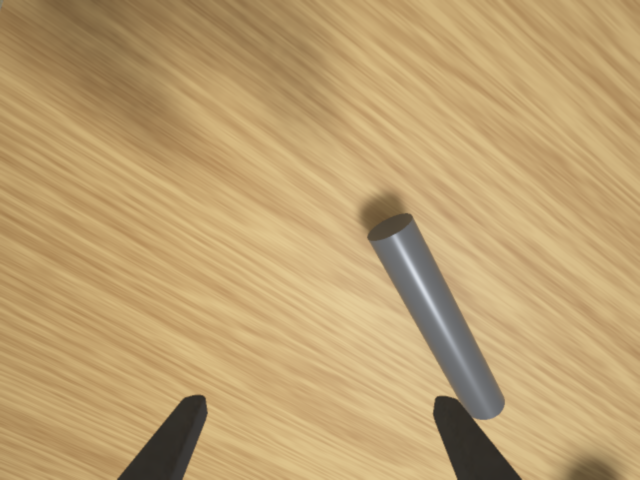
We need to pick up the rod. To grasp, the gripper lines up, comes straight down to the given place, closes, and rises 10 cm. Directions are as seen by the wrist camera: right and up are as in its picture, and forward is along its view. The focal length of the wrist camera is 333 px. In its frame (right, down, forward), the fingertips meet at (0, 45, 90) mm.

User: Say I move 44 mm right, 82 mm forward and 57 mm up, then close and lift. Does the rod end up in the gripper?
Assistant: No

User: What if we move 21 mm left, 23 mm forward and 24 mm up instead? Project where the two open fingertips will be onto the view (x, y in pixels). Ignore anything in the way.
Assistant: (168, 300) and (349, 300)
